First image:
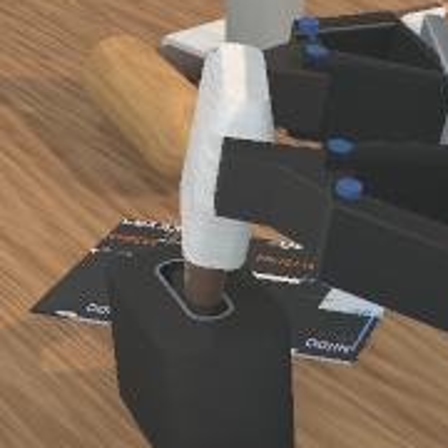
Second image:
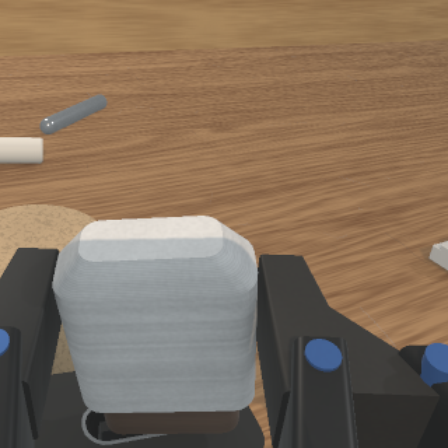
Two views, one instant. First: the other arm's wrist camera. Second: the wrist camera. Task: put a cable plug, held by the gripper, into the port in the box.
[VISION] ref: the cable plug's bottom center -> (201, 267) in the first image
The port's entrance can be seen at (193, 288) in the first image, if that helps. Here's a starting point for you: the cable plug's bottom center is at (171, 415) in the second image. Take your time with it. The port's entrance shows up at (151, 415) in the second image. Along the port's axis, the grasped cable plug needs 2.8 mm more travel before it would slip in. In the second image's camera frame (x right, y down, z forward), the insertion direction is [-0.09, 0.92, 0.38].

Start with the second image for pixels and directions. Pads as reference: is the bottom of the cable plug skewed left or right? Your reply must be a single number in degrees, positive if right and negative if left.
5

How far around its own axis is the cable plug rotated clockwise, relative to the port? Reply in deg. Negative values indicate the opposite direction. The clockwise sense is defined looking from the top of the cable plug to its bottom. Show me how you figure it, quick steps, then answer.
Across its bottom, its midline runs from (106, 416) to (238, 414)
Matched to the port, that would run from (108, 436) to (233, 394)
So it's rolled about 18° clockwise
Answer: 18

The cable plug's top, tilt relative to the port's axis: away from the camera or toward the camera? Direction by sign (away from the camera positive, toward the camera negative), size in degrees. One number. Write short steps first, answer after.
Bottom at (171, 415)
30 mm back along its center line: (160, 317)
If it were straight, that would be at (190, 290)
The difference has a component of 26.4 px toward the camera
At about 3.61 px/mm, that's 26.4 / 3.61 = 7.3 mm
Its top leans asin(7.3 / 30) = 14° that way, so its bottom points away from the camera
Answer: -14

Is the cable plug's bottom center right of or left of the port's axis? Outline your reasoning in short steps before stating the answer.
Bottom at (171, 415), port at (151, 415)
Gap along the axis ≈ 2.8 mm
Pushed straight in, it lands at (170, 425)
Its miss has a component of 20.0 px right
Scale that way ≈ 5.0 px/mm
Offset = 20.0 / 5.0 = 4.0 mm
Answer: Right

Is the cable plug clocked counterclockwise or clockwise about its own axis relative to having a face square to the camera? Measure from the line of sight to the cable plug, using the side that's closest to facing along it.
Clockwise

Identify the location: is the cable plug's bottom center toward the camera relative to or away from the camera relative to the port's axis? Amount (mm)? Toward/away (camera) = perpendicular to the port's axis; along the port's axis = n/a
Toward, 1.6 mm

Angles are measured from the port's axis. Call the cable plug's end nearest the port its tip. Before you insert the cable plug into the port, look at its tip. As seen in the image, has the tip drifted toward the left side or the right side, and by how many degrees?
The right side, 9 degrees

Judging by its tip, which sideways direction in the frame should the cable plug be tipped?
Left
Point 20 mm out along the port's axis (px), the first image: (186, 203)
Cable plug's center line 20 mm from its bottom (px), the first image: (218, 192)
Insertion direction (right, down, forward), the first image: [-0.01, 0.86, 0.52]
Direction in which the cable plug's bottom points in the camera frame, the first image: [-0.26, 0.75, 0.61]
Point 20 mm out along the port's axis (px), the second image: (161, 337)
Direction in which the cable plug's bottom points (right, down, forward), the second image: [0.10, 0.82, 0.57]
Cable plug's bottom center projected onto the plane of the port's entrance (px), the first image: (202, 279)

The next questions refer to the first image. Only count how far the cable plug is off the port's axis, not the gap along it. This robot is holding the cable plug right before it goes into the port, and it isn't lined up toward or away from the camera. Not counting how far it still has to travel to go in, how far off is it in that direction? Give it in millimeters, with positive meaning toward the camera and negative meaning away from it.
-3.8 mm

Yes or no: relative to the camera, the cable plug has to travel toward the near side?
Yes
